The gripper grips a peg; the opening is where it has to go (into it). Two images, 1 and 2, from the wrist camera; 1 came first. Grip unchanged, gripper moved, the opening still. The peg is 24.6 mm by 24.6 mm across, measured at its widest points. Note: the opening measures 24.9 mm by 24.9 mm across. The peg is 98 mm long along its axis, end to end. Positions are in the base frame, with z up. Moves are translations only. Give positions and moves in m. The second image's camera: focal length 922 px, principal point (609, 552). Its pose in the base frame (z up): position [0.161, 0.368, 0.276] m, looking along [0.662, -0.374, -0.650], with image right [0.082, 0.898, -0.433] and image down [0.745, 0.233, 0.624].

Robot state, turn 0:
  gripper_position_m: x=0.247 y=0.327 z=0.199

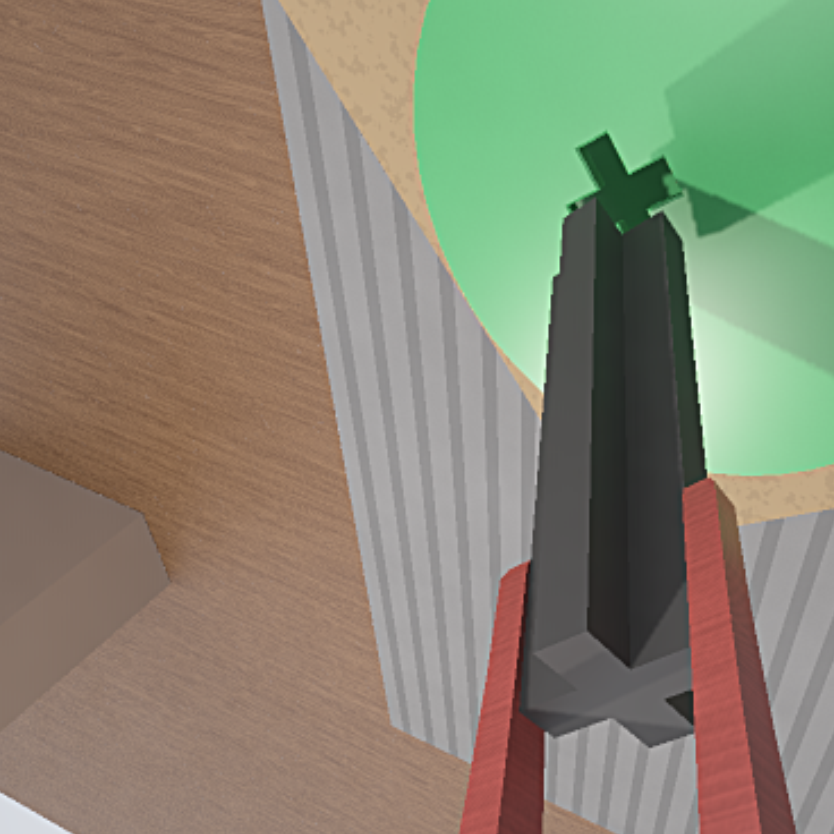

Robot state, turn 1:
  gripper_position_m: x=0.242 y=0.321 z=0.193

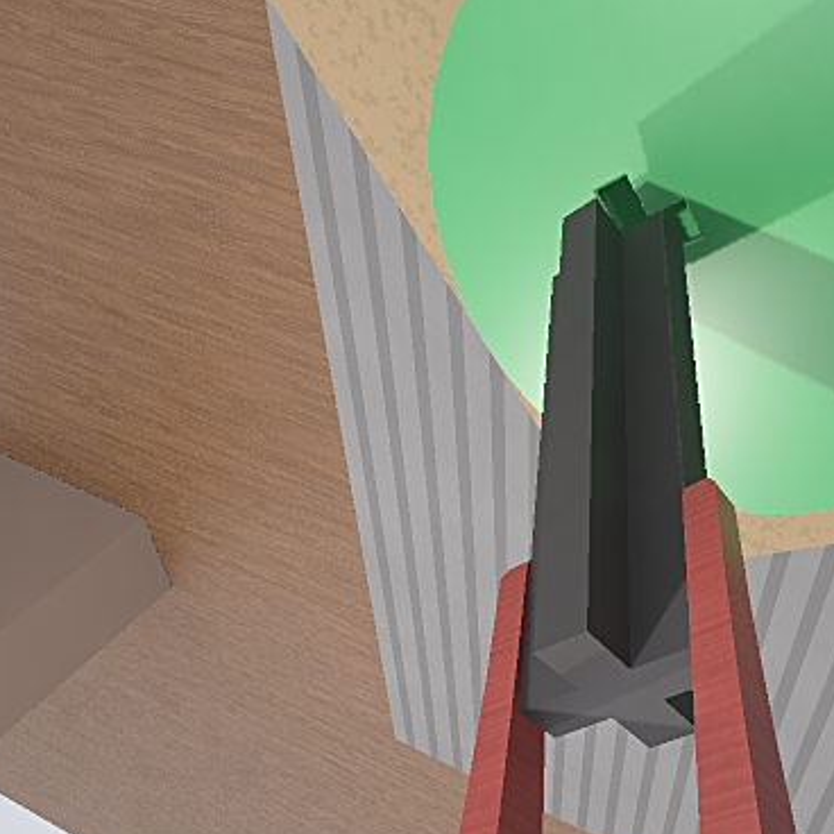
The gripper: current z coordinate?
0.193
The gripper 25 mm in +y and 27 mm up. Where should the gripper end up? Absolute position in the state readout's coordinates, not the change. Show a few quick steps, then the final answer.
Now at x=0.242 y=0.321 z=0.193
Move by x=0.000 y=0.025 z=0.027
x: 0.242 + 0.000 = 0.242
y: 0.321 + 0.025 = 0.346
z: 0.193 + 0.027 = 0.220
=> x=0.242 y=0.346 z=0.220
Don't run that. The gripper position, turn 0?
x=0.247 y=0.327 z=0.199
